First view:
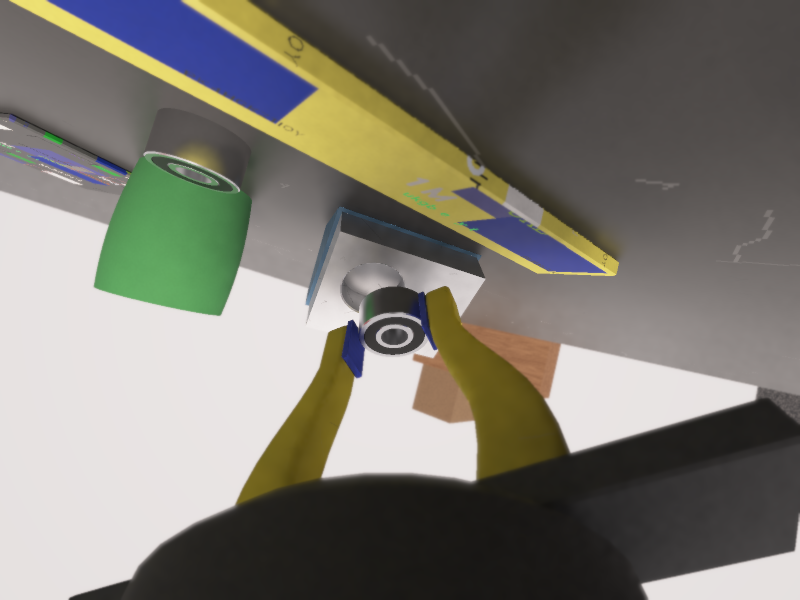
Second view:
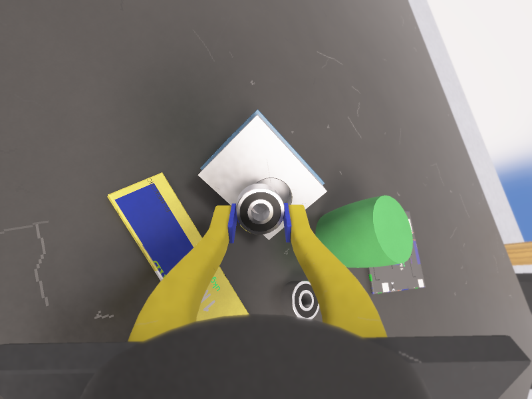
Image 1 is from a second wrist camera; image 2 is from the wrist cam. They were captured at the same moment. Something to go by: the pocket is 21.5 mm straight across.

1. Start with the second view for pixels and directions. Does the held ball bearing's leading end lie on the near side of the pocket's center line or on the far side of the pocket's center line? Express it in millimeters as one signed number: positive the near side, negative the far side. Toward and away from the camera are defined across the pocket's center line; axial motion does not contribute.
1.5

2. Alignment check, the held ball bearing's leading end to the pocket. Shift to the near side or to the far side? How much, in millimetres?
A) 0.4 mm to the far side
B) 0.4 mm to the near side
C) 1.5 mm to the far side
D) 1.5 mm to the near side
C

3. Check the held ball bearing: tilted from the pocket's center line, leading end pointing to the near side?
no
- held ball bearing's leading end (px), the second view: (258, 205)
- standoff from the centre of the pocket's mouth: 12.4 mm
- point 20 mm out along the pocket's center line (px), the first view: (374, 330)
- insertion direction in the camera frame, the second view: [-0.02, -0.36, 0.93]
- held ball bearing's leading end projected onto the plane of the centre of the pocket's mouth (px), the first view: (390, 286)
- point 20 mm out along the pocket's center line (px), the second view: (272, 214)
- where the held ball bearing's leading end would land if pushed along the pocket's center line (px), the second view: (259, 196)
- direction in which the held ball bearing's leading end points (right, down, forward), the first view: [-0.05, -0.73, 0.69]
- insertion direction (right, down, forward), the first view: [-0.07, -0.62, 0.78]
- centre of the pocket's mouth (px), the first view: (373, 290)
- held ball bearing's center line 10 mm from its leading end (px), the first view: (394, 335)

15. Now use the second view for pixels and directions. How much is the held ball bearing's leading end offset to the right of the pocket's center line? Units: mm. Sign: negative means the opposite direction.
-6.0

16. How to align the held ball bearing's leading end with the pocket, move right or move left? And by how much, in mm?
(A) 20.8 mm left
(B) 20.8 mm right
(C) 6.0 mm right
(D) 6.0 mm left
C
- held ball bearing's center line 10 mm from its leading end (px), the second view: (260, 211)
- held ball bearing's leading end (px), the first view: (393, 310)
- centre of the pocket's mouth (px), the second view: (270, 198)

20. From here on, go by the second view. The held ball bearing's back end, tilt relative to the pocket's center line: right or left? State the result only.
right

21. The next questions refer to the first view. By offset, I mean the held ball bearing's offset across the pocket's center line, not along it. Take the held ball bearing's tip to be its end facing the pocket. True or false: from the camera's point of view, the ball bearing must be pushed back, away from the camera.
True

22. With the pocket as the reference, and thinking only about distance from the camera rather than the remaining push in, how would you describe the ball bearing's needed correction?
Further from the camera
